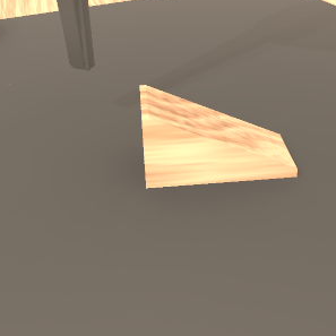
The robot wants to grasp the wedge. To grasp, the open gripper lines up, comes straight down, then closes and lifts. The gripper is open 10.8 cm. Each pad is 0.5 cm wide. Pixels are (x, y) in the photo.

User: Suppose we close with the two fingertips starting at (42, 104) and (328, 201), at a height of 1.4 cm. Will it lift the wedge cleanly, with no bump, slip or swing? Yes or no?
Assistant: No
